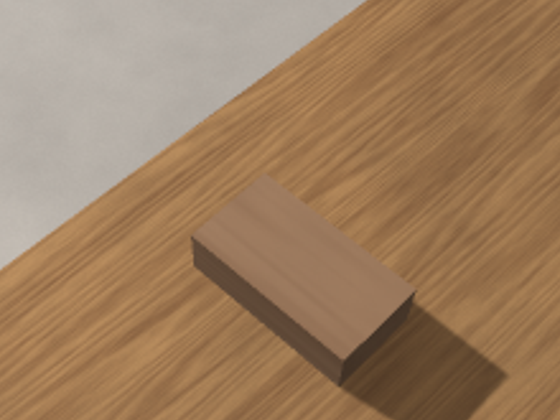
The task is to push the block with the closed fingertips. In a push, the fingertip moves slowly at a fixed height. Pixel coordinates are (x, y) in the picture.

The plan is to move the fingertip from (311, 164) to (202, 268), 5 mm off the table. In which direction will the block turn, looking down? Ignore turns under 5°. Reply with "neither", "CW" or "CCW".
CCW
